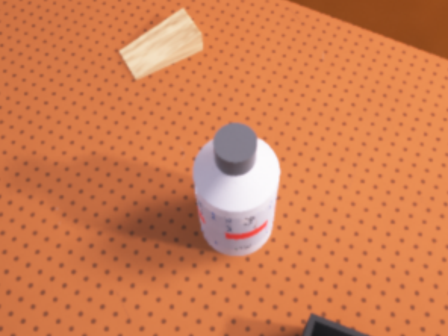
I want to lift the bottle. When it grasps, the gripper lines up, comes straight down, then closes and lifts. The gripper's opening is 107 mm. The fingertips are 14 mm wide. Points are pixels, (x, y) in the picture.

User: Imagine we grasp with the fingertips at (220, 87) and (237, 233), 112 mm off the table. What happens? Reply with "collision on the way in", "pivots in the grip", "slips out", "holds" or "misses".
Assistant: holds
